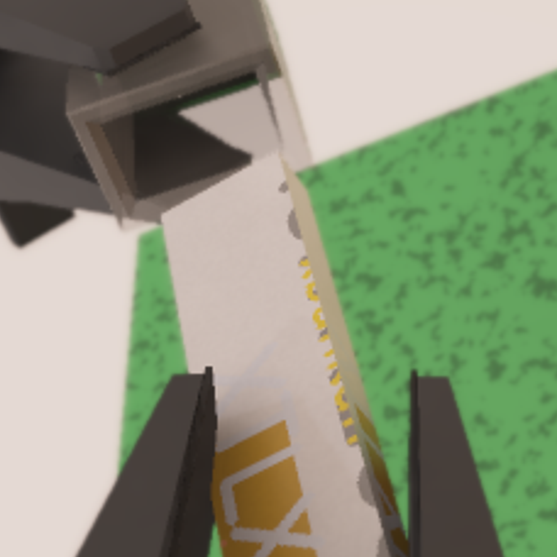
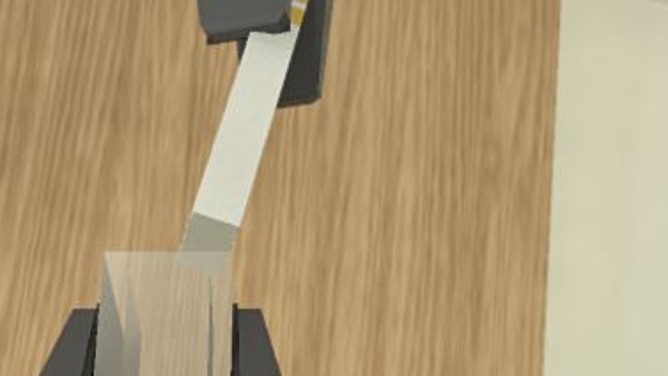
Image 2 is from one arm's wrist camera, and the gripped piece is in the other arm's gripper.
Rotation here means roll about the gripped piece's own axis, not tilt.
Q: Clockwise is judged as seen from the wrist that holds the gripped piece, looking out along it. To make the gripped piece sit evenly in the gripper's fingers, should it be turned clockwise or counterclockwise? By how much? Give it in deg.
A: clockwise, 26°

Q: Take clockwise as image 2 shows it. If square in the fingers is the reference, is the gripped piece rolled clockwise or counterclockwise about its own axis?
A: clockwise

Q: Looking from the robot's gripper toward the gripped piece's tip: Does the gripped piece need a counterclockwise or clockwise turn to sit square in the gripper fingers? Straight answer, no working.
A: clockwise

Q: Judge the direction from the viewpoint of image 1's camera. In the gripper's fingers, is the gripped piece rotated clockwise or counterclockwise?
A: counterclockwise
